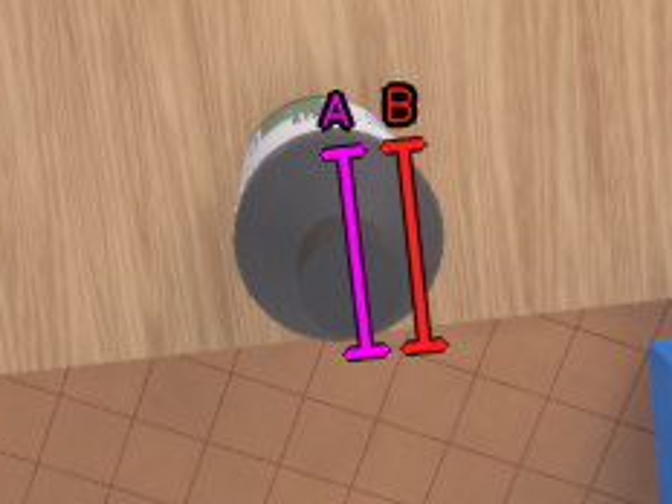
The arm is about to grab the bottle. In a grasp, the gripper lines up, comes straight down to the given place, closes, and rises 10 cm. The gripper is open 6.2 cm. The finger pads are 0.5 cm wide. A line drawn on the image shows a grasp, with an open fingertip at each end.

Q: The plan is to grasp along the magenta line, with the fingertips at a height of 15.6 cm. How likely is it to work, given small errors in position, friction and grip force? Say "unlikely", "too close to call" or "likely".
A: likely
